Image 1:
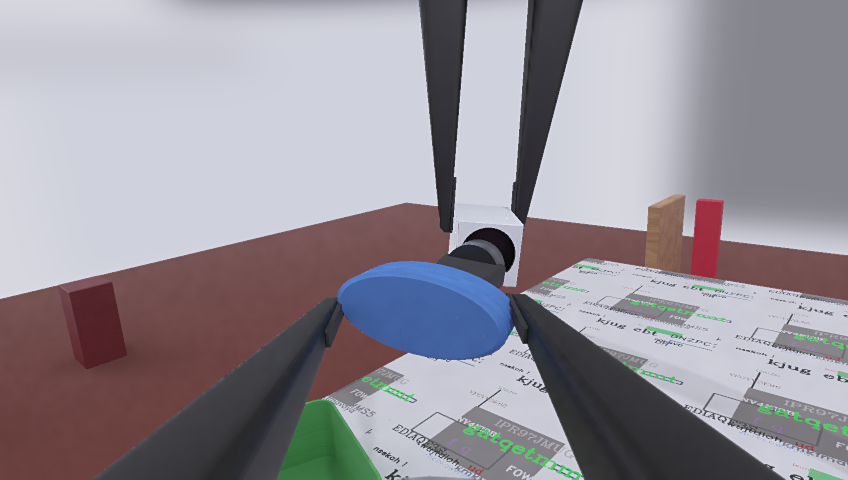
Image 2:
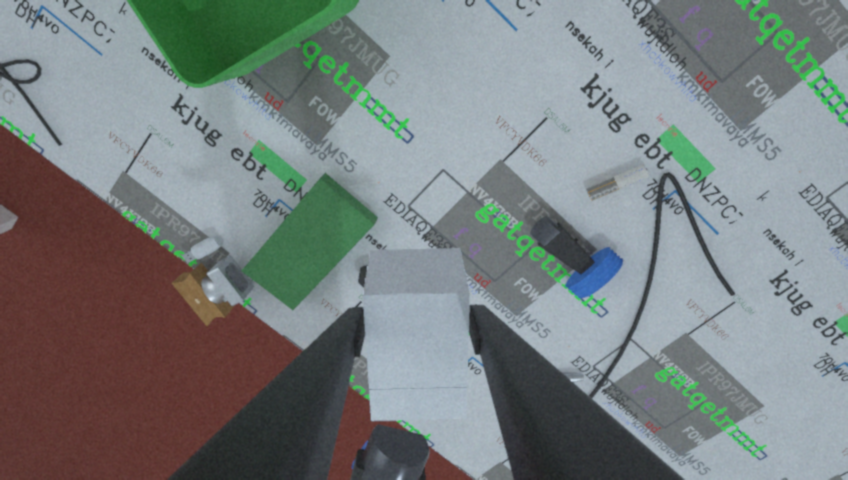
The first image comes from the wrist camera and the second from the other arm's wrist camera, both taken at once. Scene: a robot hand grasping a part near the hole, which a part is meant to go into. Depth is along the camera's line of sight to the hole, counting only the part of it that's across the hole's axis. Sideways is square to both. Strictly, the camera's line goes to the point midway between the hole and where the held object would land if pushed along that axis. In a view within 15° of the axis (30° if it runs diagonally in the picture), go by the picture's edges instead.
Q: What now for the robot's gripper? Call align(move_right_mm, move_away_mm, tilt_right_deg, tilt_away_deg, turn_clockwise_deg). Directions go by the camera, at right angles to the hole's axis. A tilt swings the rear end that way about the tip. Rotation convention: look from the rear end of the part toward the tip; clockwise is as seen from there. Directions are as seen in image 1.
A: align(4.8, 3.5, 16, 12, -2)
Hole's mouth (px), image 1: (487, 254)
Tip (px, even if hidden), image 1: (479, 264)
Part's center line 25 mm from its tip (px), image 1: (461, 279)
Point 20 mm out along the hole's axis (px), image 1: (494, 268)
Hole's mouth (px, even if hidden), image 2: (418, 389)
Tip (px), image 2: (401, 441)
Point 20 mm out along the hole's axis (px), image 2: (419, 438)
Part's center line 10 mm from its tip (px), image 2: (391, 464)
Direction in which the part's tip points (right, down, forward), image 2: [0.33, -0.89, -0.32]
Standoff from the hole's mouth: 20.0 mm
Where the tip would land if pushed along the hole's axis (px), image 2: (399, 391)
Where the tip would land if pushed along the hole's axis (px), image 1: (474, 251)

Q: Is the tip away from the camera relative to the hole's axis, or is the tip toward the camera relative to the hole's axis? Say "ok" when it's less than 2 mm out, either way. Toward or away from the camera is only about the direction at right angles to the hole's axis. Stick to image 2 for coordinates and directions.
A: ok

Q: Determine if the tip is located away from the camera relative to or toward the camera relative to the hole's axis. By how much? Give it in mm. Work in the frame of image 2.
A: Toward, 0.9 mm
